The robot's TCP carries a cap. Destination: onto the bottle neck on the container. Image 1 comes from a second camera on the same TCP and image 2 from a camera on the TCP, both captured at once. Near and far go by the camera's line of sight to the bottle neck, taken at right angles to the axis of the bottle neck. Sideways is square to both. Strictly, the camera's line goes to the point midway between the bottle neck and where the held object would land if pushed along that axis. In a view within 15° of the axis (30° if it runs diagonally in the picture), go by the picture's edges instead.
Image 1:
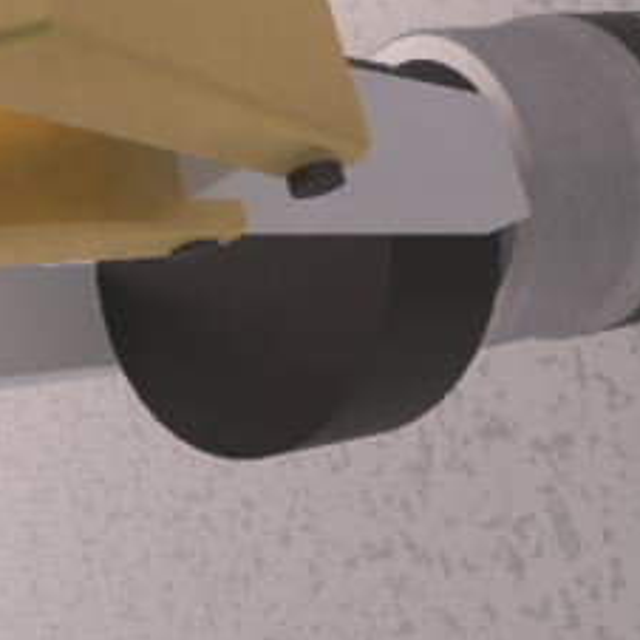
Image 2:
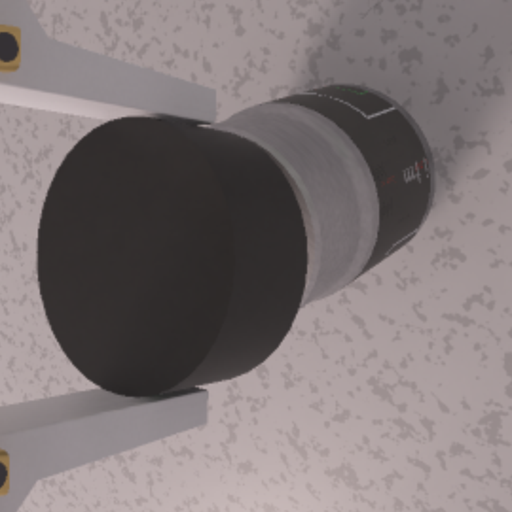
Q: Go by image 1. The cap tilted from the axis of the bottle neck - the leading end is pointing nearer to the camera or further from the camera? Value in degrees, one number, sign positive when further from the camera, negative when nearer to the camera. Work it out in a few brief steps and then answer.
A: If it were straight, the cap would be seen about 56° from end-on
It's seen about 40° from end-on
Its rear end leans 56 - 40 = 16° nearer to the camera, so its leading end points further from the camera
Answer: 16
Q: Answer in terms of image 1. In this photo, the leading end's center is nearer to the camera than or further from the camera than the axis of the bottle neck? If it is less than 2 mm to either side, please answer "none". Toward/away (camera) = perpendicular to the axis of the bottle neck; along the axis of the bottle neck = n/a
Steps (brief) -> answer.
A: Image 1: leading end at [338, 247], bottle neck at [423, 193]
Image 2: leading end at [199, 254], bottle neck at [224, 230]
Let g be the gap along the axis, d the offset away from image 1's camera, and s the offset downward in image 1
s ≈ 6.3 mm
In image 1 it looks 13.2 mm out along the axis: 0.78 g + 0.63 d - 0.01 s = 13.2
In image 2 it looks 2.5 mm across the axis (down is positive): 0.81 d + 0.59 s = 2.5
Solving: g = 18.2 mm, d = -1.5 mm
Answer: none
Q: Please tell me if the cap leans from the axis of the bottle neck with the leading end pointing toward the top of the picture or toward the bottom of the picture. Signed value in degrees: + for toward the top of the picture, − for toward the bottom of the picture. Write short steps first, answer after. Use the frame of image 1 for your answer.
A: Leading end at [338, 247]
20 mm back along its center line: [243, 248]
If it were straight, that would be at [220, 265]
The difference has a component of 14.3 px toward the top of the picture
At about 7.34 px/mm, that's 14.3 / 7.34 = 1.9 mm
Its rear end leans asin(1.9 / 20) = 5° that way, so its leading end points toward the bottom of the picture
Answer: -5
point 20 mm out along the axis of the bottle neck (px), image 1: [317, 207]
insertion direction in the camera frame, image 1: [0.85, -0.11, 0.51]
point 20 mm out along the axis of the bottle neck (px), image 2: [172, 255]
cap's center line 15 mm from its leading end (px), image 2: [152, 255]
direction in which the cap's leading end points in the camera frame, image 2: [0.69, 0.02, 0.72]
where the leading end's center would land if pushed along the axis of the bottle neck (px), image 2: [246, 232]
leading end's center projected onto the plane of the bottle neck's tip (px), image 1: [435, 232]
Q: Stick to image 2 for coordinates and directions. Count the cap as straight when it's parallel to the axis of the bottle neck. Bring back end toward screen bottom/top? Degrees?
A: Toward screen bottom, 16°
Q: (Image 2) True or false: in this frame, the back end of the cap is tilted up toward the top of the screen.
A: True
